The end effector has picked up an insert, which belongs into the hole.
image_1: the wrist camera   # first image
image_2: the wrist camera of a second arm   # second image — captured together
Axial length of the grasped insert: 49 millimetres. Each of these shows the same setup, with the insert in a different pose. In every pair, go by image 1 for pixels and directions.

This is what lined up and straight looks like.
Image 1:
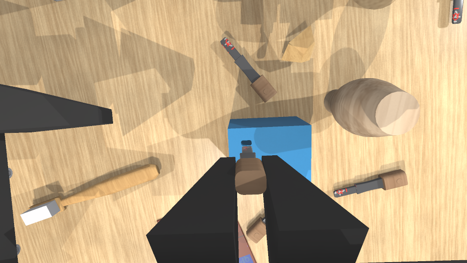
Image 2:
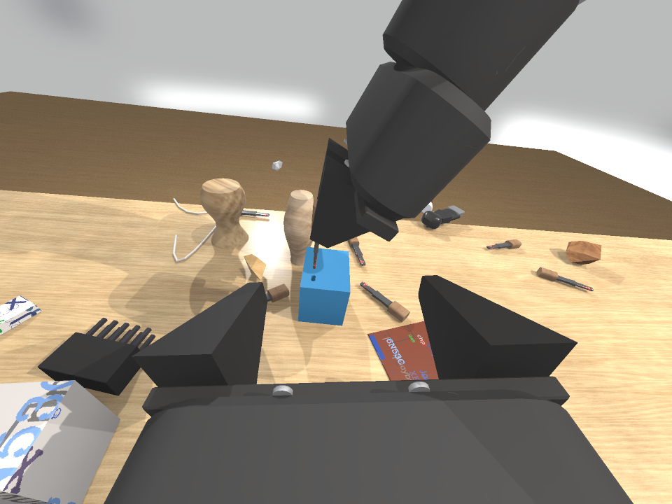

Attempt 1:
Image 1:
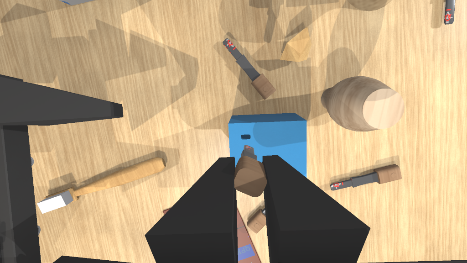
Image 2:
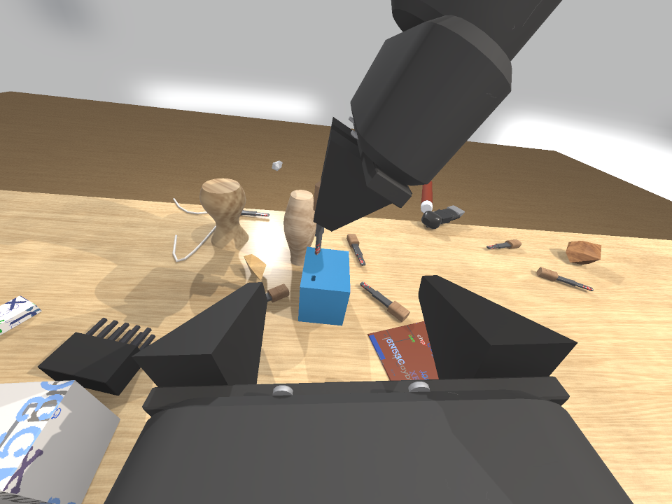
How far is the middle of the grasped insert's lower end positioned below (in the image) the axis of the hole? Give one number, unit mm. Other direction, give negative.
1.0

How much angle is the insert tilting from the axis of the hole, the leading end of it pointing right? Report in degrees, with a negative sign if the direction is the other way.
0
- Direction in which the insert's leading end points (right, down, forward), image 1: [0.05, -0.18, 0.98]

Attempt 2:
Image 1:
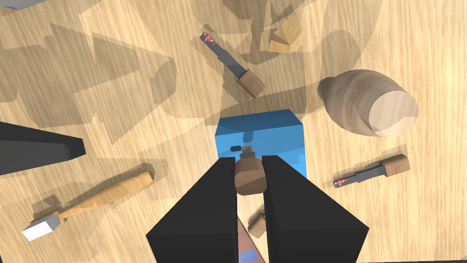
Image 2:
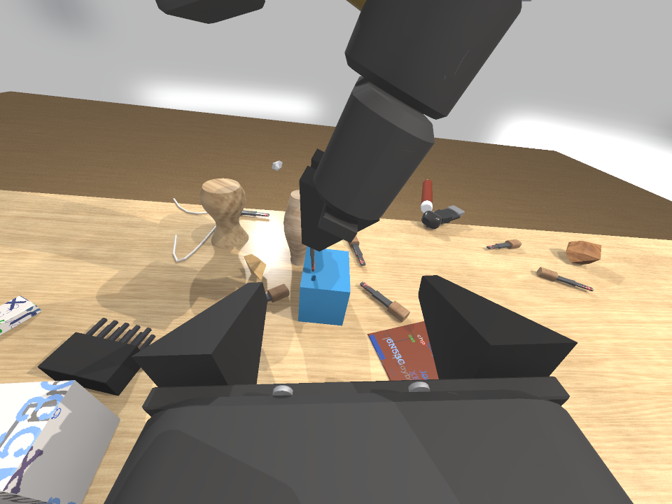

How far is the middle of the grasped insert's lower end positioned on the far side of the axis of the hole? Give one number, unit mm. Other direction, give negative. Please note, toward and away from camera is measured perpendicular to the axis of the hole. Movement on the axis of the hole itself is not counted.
-1.4

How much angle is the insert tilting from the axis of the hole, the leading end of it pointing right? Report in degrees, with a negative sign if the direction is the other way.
0
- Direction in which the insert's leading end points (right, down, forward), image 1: [0.02, -0.18, 0.98]
